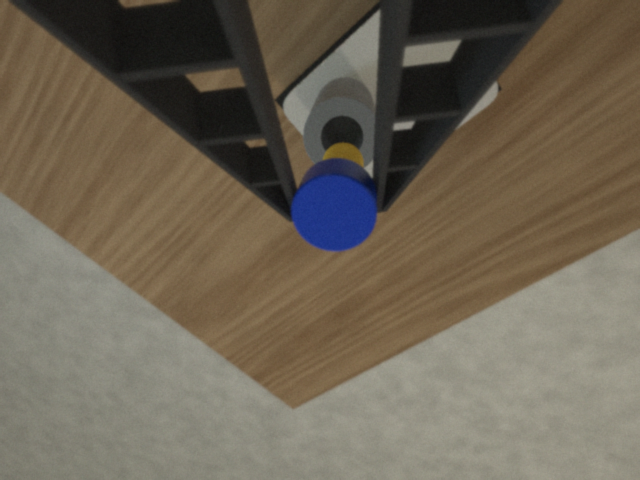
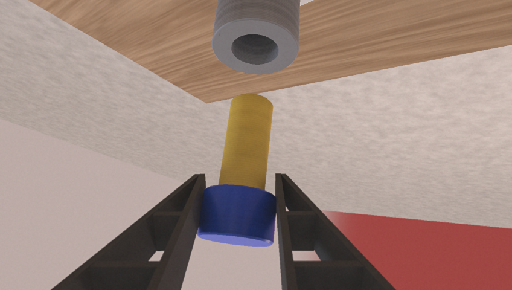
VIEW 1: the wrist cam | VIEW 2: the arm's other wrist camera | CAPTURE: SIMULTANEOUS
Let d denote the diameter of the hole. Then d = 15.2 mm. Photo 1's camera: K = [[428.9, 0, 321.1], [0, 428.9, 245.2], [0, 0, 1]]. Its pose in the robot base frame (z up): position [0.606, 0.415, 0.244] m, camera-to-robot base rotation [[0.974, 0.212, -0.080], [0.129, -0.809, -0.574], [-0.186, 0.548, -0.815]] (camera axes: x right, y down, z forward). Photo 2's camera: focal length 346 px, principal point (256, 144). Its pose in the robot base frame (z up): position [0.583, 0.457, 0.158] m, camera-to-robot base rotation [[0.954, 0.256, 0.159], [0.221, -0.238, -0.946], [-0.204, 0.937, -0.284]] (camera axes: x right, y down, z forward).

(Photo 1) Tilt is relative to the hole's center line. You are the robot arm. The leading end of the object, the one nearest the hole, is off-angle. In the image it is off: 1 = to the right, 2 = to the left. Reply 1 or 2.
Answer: 1
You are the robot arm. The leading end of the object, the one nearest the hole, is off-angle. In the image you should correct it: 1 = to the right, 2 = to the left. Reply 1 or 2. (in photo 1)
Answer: 2
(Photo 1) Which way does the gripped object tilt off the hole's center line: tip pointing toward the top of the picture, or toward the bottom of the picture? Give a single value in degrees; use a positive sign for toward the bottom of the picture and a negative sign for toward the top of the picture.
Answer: -1
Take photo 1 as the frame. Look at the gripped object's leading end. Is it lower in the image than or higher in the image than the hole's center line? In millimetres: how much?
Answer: 3.9 mm lower
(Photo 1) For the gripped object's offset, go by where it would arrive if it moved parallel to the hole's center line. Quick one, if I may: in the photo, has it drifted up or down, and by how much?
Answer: Down, 3.9 mm
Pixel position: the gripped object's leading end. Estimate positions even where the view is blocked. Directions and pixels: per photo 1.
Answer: (343, 162)
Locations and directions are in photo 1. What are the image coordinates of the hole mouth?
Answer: (342, 137)
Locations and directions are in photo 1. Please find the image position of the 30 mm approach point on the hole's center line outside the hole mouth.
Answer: (340, 162)
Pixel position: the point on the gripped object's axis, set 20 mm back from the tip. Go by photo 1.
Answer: (339, 183)
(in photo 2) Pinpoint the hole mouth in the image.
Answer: (254, 50)
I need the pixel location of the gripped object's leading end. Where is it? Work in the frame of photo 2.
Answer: (252, 102)
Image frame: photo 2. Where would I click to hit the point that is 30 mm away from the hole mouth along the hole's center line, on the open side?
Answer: (247, 136)
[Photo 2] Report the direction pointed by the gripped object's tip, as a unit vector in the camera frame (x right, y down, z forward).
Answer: [0.11, -0.92, 0.37]
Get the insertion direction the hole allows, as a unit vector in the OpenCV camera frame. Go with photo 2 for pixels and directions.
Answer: [0.07, -0.92, 0.38]
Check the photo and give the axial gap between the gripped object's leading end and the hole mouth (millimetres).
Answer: 16.8
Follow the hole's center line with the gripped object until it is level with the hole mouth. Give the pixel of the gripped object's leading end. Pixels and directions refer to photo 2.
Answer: (256, 57)
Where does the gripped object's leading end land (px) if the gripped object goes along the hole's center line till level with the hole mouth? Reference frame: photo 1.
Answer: (343, 148)
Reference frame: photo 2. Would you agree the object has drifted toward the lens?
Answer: No
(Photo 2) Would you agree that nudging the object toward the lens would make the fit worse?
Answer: No
